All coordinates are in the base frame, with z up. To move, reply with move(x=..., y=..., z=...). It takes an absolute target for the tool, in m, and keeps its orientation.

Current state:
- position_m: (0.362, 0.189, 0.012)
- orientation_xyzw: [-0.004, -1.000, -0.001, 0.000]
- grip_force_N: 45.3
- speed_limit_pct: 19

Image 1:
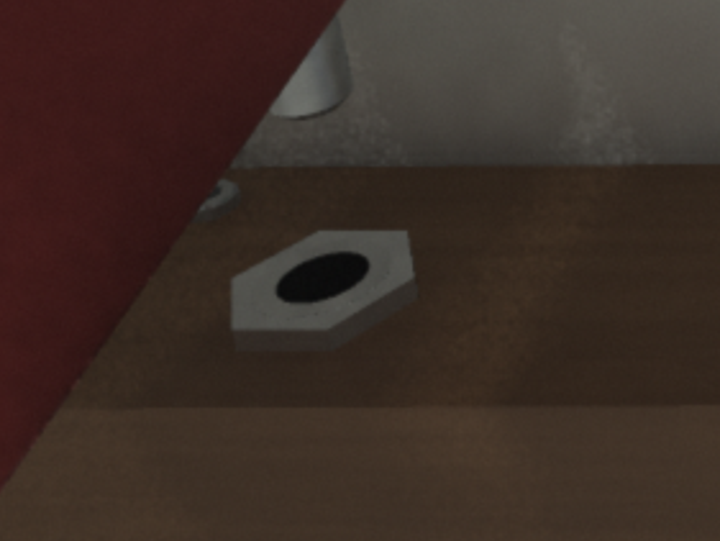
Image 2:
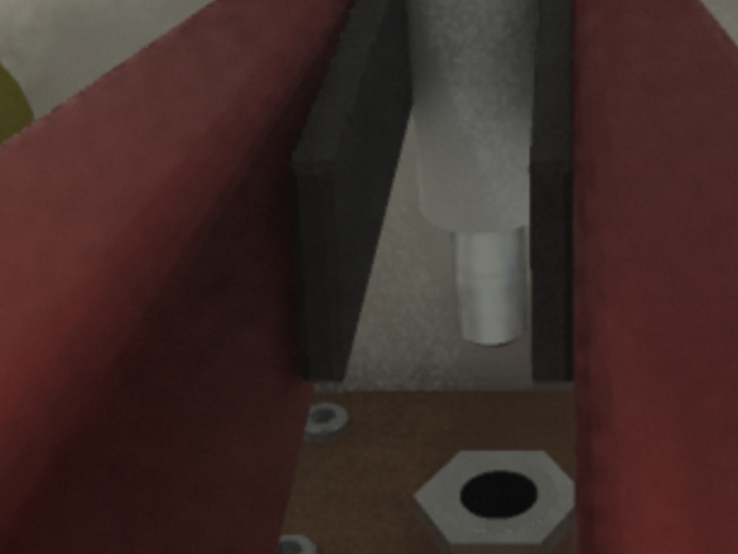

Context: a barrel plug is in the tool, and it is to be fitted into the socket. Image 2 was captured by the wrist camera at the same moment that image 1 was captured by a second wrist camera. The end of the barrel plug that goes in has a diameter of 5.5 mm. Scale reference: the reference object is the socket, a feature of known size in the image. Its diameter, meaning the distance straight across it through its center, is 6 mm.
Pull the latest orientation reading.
[-0.004, -1.000, -0.001, 0.000]
